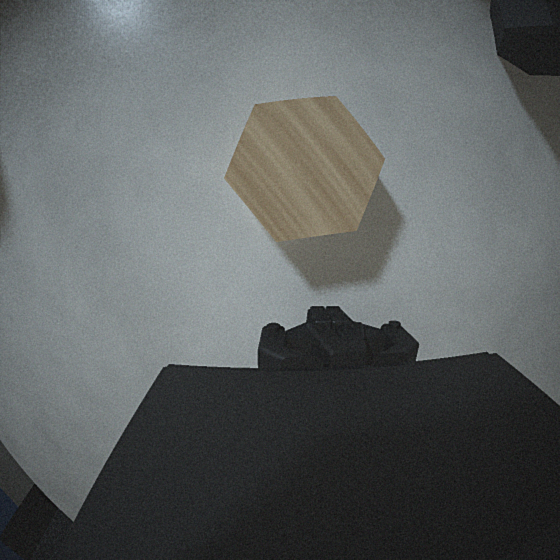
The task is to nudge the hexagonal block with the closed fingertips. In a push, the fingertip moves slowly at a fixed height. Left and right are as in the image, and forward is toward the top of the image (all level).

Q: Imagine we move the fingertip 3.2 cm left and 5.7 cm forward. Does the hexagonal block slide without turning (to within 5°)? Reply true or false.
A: false
